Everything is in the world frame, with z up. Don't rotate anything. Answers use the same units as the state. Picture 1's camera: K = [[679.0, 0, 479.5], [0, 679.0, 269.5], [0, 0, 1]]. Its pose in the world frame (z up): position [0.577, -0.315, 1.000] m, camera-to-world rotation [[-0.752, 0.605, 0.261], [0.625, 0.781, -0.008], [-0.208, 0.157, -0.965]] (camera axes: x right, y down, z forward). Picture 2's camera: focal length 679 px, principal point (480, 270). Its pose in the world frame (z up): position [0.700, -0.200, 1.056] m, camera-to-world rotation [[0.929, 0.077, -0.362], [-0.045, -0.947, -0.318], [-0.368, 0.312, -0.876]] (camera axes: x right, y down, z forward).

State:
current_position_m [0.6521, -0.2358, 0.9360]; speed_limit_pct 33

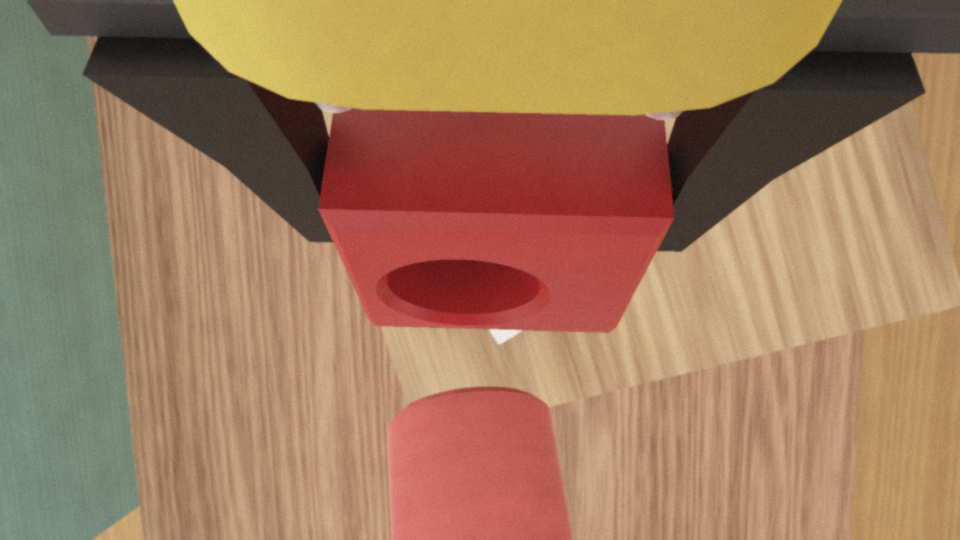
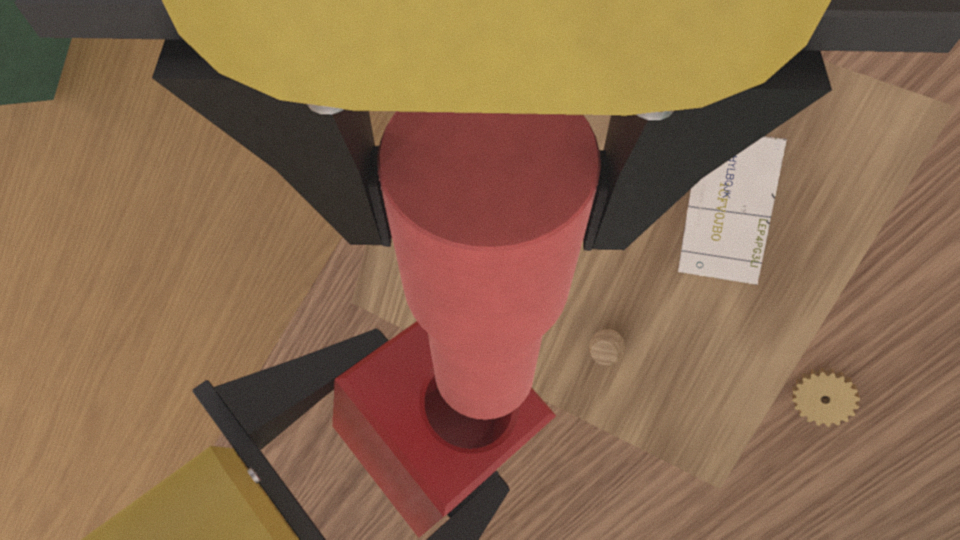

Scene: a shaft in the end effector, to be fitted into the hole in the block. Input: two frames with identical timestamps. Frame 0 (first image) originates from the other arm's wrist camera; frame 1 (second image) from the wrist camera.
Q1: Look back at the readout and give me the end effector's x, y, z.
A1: [0.6521, -0.2358, 0.9360]
